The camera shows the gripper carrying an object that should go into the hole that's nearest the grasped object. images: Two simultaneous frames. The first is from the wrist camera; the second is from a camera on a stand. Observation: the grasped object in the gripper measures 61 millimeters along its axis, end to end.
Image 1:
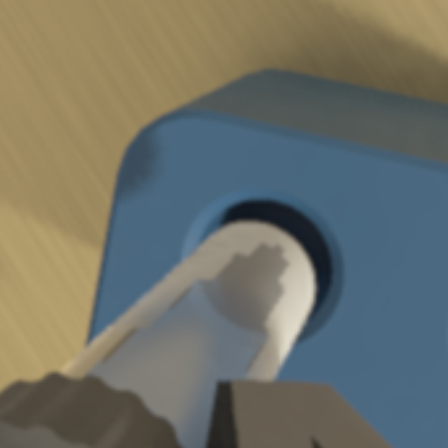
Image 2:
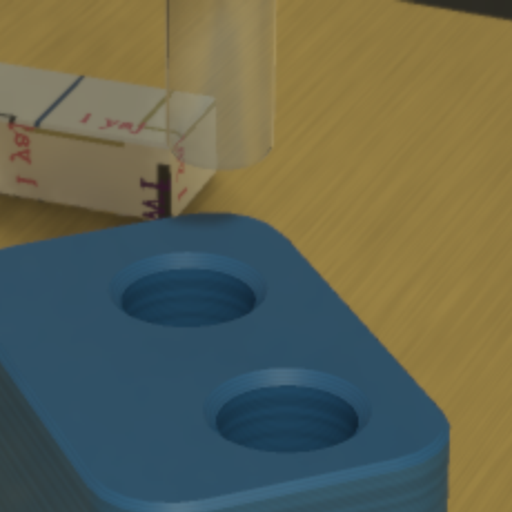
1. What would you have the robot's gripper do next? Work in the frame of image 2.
Move the object 4 mm left. Then guide it straight in.
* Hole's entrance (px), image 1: (261, 269)
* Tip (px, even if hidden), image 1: (253, 281)
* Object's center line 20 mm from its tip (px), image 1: (208, 338)
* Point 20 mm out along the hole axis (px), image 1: (224, 321)
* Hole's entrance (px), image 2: (188, 288)
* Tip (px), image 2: (219, 149)
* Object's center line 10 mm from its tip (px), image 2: (220, 61)
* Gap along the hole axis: 17 mm
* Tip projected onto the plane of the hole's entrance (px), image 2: (222, 289)
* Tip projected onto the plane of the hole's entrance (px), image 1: (281, 241)
